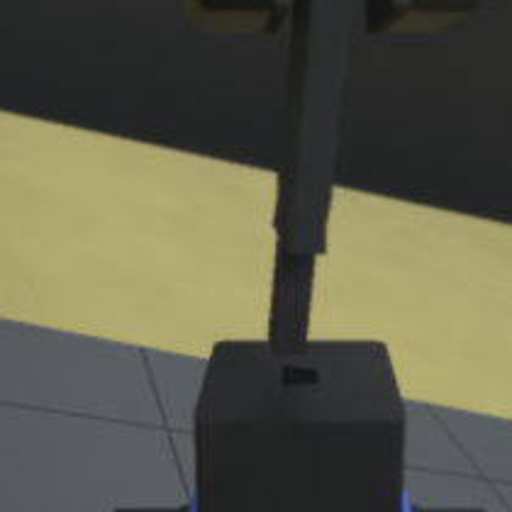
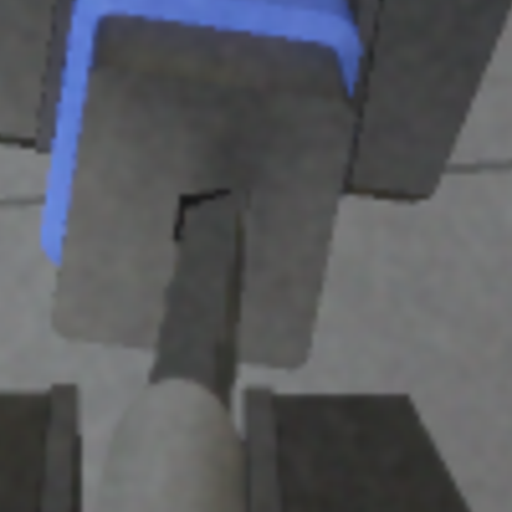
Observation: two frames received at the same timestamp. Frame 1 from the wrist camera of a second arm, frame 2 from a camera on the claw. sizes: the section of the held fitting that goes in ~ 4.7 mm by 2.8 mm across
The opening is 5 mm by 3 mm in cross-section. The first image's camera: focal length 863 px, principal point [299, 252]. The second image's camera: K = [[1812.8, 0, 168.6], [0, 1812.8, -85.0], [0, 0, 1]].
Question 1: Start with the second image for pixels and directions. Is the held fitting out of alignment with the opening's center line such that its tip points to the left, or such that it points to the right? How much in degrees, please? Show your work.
Tip at [223, 224]
20 mm back along its center line: [194, 394]
If it were straight, that would be at [233, 399]
The difference has a component of 39.1 px to the left
At about 20.36 px/mm, that's 39.1 / 20.36 = 1.9 mm
Its tail end leans asin(1.9 / 20) = 5° that way, so its tip points to the right
Final answer: Right, 5°
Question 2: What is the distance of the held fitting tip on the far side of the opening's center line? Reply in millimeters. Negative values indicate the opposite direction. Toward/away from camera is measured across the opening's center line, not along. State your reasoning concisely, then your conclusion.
The second image: tip at [223, 224], opening at [200, 222]
The first image: tip at [286, 347], opening at [299, 375]
Let g be the gap along the axis, d the offset away from the second image's camera, and s the offset to the right in the second image
s ≈ 1.4 mm
In the second image it looks 0.2 mm out along the axis: 0.42 g + 0.91 d - 0.01 s = 0.2
In the first image it looks 2.3 mm out along the axis: 0.93 g + 0.36 d - 0.07 s = 2.3
Solving: g = 3.0 mm, d = -1.2 mm
Final answer: -1.2
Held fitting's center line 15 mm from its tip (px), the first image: [304, 169]
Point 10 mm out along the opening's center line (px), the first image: [299, 262]
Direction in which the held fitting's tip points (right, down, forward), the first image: [-0.10, 0.97, 0.23]
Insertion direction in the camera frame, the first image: [0.00, 0.97, 0.23]
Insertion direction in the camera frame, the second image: [0.00, -0.27, 0.96]
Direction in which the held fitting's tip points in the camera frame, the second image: [0.10, -0.25, 0.96]
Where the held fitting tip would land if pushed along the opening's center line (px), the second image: [222, 202]
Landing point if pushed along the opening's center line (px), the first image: [286, 382]
